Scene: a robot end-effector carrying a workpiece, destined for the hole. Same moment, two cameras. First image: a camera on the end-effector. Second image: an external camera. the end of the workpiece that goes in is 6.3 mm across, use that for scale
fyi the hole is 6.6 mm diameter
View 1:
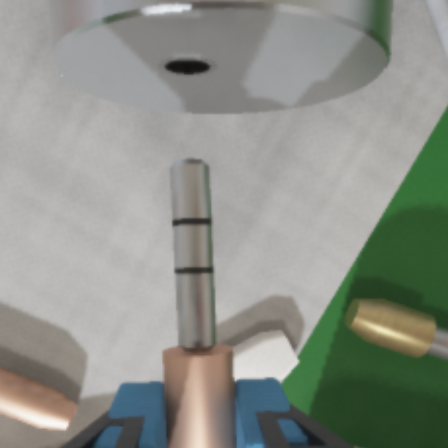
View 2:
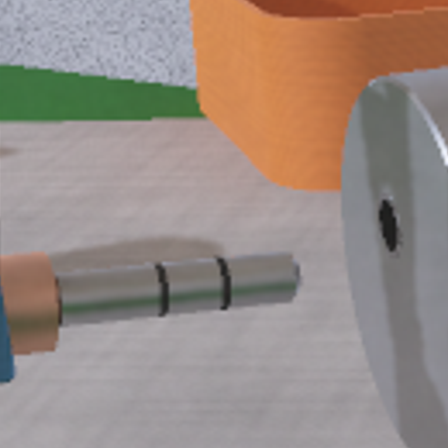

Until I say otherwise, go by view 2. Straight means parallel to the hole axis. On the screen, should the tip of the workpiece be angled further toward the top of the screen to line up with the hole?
Yes

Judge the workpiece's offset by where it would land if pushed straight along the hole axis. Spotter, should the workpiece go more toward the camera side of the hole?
Yes

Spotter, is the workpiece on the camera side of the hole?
No

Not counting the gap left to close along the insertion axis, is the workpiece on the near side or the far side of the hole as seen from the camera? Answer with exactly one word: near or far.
far

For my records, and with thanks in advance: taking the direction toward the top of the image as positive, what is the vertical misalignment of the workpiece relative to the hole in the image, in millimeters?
-4.2 mm

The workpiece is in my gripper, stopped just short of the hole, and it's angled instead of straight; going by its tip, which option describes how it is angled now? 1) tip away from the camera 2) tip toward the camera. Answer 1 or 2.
1

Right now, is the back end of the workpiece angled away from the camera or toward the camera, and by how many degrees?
Toward the camera, 2 degrees
